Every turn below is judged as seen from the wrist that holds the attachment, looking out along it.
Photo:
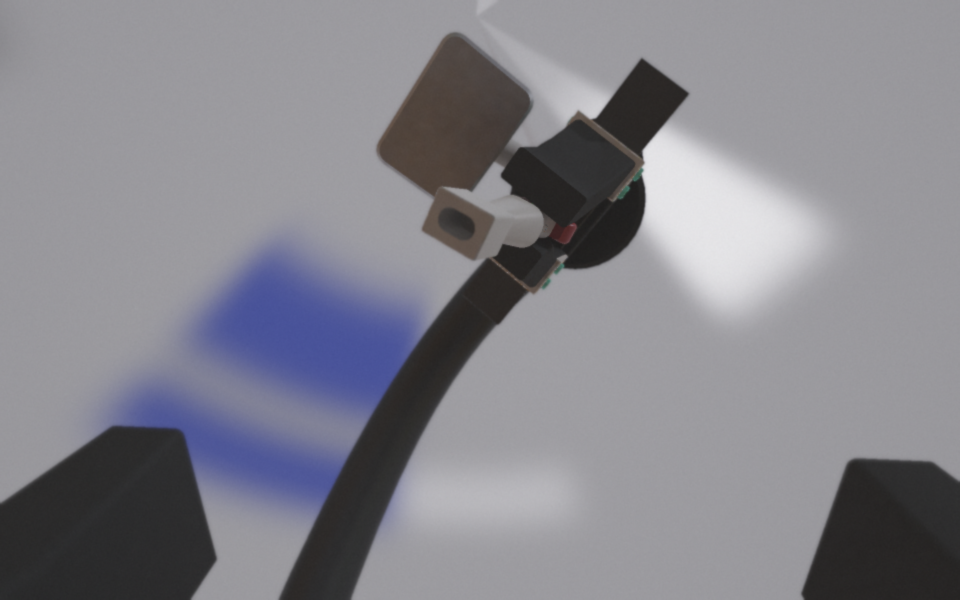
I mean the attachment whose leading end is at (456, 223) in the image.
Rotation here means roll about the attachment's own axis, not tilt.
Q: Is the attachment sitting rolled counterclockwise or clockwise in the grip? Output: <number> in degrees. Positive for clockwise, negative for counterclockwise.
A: 11
